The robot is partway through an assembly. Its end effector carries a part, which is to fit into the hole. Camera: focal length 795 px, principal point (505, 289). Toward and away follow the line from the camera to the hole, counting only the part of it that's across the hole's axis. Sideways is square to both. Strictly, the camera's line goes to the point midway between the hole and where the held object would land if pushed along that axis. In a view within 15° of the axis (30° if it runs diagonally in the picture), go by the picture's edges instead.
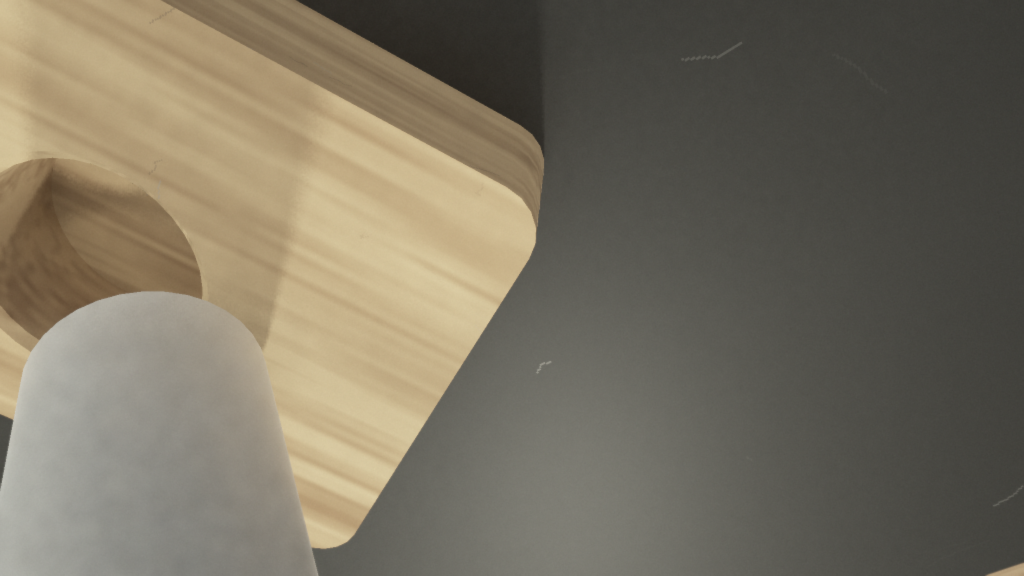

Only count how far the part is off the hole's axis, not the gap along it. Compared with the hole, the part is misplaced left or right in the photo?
Right

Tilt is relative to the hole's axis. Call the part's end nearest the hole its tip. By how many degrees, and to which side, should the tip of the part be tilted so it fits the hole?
19.8° to the right

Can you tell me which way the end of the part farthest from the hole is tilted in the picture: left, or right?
Right

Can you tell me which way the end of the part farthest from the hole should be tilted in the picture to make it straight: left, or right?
Left
